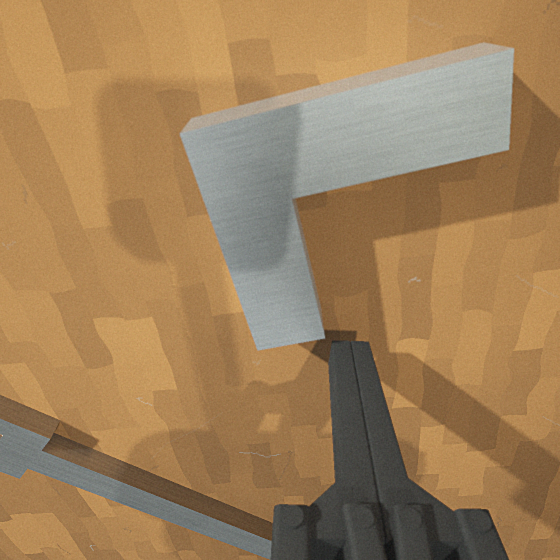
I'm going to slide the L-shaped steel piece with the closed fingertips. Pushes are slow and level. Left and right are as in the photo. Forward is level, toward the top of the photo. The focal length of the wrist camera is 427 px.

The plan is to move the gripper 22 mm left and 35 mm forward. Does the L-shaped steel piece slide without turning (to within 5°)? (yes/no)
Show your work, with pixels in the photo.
The push goes from [348, 353] to [281, 262].
In the photo, it goes mostly up.
The center of mass is at [312, 191]. Projected to the push's height, it's at [312, 196].
The push's line passes left of the center of mass.
Pushing up, left of the center of mass, turns it clockwise.
Answer: no

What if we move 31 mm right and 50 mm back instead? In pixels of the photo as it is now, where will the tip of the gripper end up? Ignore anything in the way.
[414, 448]

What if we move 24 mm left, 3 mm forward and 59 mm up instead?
[274, 535]
